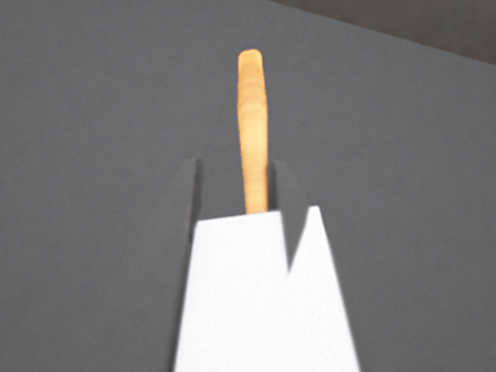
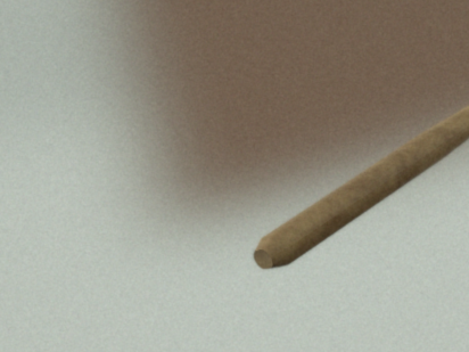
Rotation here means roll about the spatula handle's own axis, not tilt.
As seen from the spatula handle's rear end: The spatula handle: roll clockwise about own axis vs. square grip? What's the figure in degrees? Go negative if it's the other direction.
-12
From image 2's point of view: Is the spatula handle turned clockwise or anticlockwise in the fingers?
clockwise
